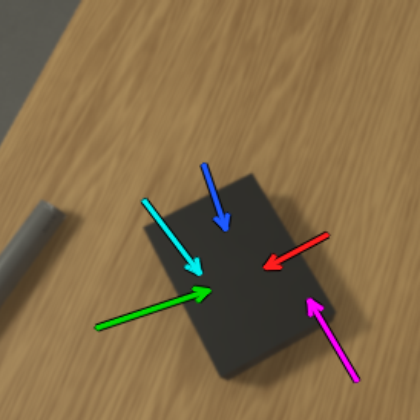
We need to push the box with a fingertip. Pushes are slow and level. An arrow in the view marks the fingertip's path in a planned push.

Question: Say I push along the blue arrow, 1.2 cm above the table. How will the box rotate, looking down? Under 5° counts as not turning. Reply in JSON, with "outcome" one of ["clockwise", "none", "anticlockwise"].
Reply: {"outcome": "none"}
